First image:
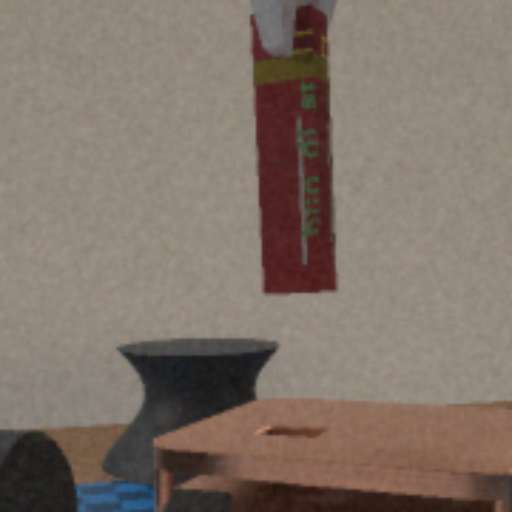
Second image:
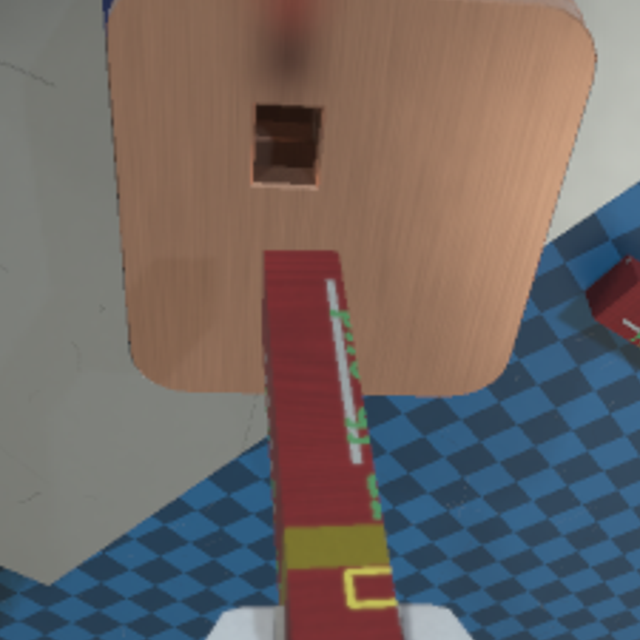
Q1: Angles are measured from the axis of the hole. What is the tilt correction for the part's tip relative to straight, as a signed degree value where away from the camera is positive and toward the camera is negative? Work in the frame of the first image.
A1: +3°
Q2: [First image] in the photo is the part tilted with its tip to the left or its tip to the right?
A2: right
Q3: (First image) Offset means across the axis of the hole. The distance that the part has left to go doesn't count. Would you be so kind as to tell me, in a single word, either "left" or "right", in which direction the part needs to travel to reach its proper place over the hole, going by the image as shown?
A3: left
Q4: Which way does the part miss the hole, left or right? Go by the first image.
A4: right
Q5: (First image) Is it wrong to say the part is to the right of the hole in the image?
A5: No
